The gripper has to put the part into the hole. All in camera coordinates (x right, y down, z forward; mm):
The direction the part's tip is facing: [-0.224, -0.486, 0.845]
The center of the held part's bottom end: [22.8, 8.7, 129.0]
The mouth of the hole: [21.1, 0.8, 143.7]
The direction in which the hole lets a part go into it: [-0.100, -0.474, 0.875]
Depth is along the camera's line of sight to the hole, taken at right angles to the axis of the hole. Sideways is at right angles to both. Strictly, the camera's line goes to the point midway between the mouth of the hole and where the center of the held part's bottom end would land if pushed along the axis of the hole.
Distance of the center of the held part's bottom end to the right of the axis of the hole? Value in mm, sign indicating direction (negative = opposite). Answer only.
0.0
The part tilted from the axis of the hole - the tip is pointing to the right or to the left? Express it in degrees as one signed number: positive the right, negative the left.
-5.9
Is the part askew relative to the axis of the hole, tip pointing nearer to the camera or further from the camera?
nearer
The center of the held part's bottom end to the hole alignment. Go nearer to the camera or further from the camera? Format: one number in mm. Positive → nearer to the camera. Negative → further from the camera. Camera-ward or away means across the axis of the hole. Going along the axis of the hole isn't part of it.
-0.1
